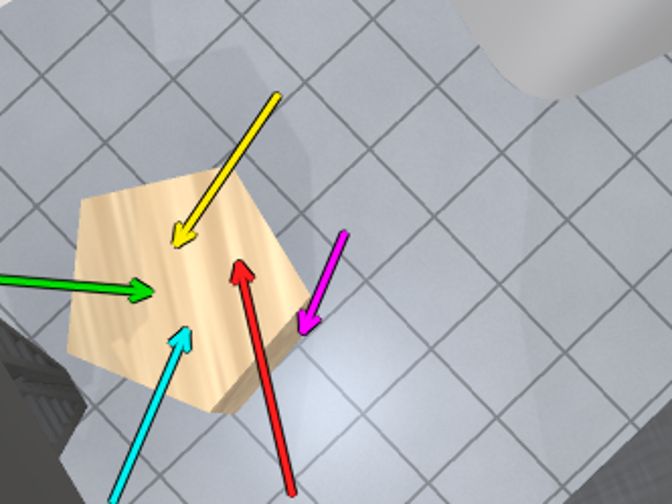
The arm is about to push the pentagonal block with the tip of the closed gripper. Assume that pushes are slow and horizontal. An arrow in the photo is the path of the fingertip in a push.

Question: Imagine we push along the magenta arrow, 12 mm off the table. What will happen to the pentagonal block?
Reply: It slides, and turns clockwise by about 15° (seen from above).
